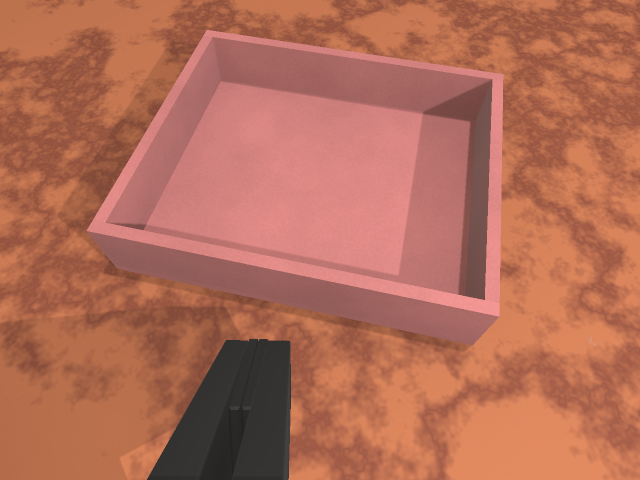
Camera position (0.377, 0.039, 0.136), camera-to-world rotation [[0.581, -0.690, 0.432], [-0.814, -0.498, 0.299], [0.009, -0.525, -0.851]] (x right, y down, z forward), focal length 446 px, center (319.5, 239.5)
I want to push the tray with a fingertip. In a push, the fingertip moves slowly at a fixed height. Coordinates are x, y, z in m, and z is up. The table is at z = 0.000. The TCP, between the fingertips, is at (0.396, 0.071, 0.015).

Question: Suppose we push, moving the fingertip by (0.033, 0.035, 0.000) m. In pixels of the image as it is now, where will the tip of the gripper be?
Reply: (240, 222)

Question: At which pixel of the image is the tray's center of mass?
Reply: (321, 173)

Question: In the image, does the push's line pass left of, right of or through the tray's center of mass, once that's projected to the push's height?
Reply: Left of it

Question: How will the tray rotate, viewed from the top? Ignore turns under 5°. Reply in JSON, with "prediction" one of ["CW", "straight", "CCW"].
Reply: {"prediction": "CW"}
